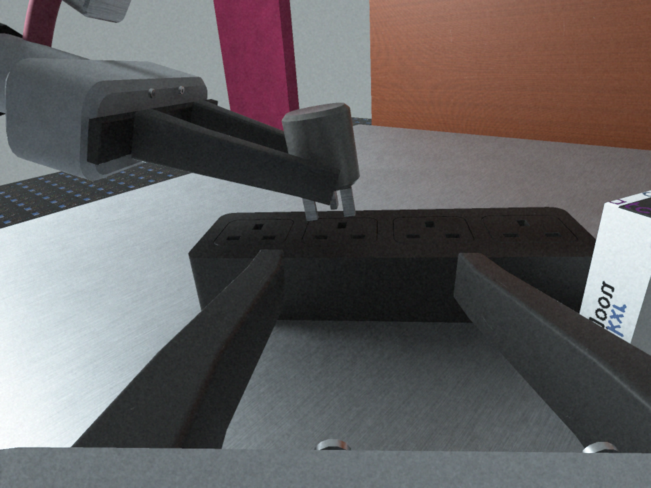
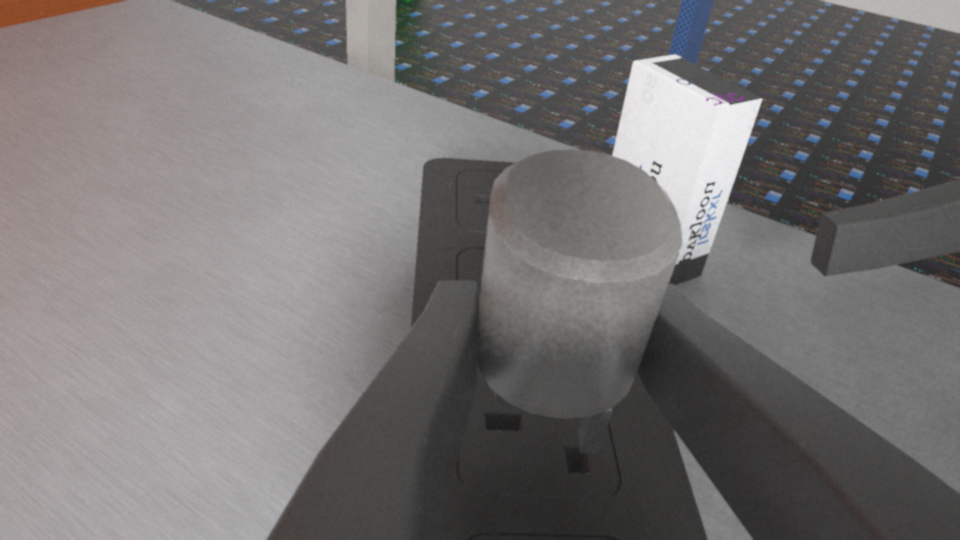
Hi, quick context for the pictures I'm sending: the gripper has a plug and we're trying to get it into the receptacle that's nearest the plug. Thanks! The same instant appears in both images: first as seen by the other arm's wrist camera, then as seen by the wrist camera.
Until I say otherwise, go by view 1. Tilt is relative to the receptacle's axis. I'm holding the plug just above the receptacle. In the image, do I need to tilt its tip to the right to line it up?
No
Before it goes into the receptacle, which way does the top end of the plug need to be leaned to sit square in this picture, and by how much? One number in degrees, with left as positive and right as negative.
-6°
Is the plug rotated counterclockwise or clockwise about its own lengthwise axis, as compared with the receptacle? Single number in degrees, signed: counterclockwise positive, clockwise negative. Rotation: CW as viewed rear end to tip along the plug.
-1
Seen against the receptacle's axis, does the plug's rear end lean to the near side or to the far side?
Far side
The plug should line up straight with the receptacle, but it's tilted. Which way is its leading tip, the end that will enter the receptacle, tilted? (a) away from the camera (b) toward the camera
b
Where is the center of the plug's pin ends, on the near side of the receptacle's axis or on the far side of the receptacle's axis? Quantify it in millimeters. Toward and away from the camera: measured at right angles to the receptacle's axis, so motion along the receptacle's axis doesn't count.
Far side, 0.2 mm
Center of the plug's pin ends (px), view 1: (333, 212)
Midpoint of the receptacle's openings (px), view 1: (340, 230)
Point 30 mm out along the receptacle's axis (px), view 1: (338, 182)
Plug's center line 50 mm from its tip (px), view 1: (318, 127)
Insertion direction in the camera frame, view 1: [0.07, 0.90, 0.43]
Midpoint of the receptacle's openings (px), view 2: (533, 422)
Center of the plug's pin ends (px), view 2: (542, 400)
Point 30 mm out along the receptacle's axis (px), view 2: (551, 333)
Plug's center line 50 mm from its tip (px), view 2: (578, 241)
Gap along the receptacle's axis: 12.0 mm
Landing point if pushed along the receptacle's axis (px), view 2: (535, 434)
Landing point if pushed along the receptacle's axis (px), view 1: (334, 230)
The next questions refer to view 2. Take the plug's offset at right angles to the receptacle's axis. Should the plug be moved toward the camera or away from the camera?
away from the camera
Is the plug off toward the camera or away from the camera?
toward the camera
